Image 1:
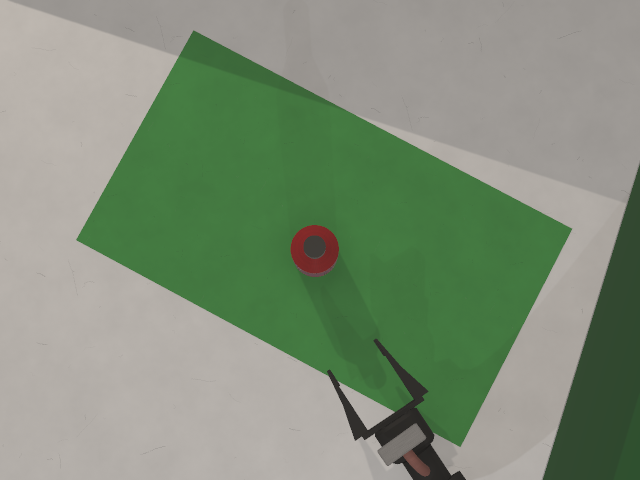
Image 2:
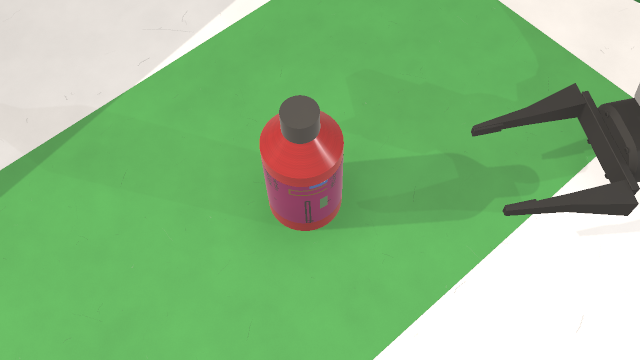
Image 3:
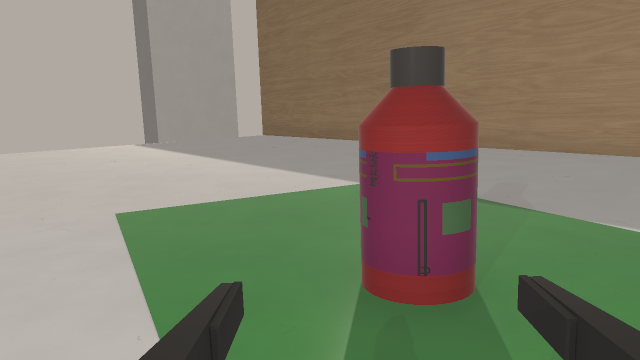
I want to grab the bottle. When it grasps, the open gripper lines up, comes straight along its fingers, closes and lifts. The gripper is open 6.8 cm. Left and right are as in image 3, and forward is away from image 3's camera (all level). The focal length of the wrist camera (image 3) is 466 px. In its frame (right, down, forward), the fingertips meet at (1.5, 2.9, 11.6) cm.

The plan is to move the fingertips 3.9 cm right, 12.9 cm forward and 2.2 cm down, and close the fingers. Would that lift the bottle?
Yes

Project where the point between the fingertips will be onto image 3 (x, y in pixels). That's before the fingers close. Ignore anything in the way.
(422, 233)

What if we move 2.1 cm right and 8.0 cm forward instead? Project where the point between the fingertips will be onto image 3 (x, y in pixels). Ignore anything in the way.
(405, 217)
